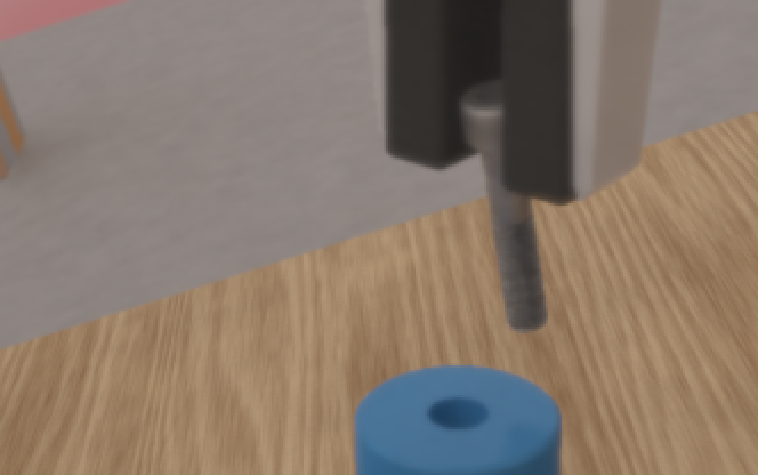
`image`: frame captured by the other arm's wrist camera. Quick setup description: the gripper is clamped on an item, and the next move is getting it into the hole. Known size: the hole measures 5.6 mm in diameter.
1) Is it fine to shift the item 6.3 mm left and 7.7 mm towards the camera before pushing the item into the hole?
Not yet. Tilt the item's tail end 8° right and 9° away from the camera, pivoting on its leading end. Then make that move, and push it straight in.
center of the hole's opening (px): (458, 413)
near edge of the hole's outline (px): (457, 429)
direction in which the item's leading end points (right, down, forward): [0.14, 0.90, 0.41]
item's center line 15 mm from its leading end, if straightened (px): (529, 170)
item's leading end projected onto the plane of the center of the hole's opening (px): (526, 372)
